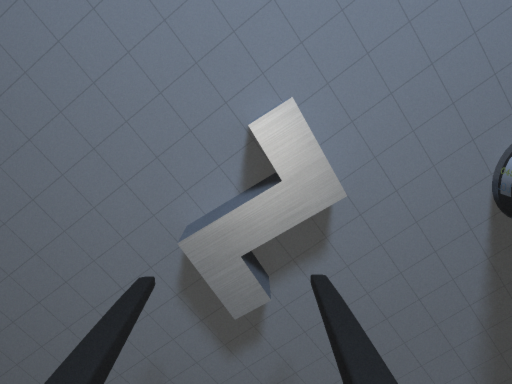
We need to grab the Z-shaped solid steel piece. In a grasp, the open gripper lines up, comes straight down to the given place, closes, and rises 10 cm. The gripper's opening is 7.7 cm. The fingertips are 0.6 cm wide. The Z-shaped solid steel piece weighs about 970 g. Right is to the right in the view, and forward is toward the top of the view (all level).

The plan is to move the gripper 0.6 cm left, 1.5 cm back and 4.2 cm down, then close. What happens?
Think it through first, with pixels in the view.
Open fingertips: (168, 264) and (287, 263)
Their height above the table: 1.4 cm
Way in: clear.
The fingers overlap it by 1.3 cm from their tips.
Width at the pads: 3.3 cm
Once gripped, the pads press on it about 30° from head-on.
Weight: about 970 g
Center of mass: (259, 212), 4.3 cm horizontally from the middle of where it's gripped
That's more twist than the pads can resist.
Answer: It swings in the fingers, since they grip too far from its center of mass.
